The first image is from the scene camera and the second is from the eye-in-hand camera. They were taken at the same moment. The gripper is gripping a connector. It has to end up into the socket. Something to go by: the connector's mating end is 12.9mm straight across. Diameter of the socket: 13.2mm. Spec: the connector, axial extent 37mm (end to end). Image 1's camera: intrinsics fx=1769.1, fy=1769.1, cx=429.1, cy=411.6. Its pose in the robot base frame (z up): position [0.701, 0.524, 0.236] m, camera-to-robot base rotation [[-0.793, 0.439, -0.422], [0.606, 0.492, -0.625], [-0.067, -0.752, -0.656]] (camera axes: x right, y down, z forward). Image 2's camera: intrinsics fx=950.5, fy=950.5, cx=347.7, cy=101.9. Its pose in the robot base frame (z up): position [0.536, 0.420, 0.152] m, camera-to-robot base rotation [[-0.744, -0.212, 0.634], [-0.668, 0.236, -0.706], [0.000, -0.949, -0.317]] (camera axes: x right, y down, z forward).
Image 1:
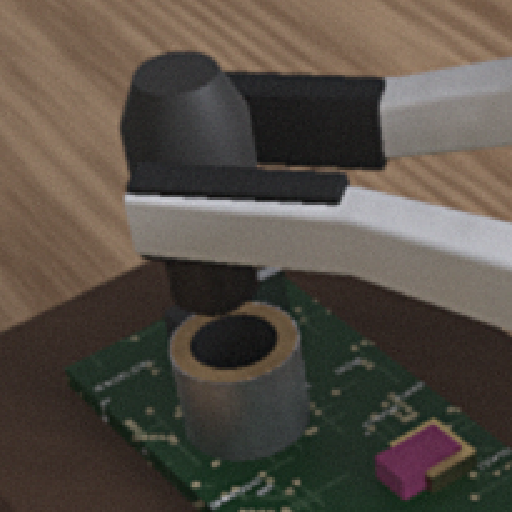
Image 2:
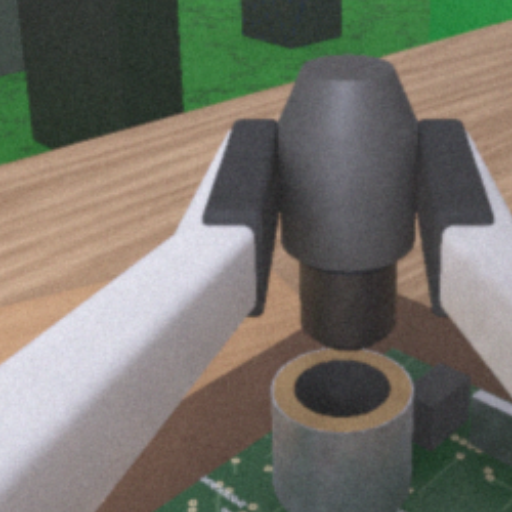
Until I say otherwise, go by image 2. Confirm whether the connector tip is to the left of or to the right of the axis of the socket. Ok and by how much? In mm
0.8 mm right
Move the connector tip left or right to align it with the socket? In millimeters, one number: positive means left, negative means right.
0.8
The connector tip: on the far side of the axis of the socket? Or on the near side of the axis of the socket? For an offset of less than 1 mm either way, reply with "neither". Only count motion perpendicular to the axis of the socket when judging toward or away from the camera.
far side
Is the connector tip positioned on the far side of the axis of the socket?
yes
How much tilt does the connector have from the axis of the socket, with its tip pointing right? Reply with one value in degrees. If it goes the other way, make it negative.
0
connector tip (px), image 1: (216, 297)
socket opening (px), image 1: (234, 341)
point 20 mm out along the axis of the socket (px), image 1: (214, 230)
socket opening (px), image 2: (342, 387)
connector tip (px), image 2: (348, 332)
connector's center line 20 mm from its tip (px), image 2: (348, 195)
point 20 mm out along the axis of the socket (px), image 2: (341, 254)
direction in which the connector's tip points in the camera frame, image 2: [0.00, 0.95, 0.32]
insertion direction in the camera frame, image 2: [0.00, 0.95, 0.32]
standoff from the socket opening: 7.4 mm
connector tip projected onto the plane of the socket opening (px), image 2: (348, 379)
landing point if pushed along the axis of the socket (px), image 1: (224, 337)
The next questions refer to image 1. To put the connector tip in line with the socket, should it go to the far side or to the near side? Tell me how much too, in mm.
1.4 mm to the near side
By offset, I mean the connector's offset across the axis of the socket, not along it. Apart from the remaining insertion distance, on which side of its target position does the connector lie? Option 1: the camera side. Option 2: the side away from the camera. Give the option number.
2
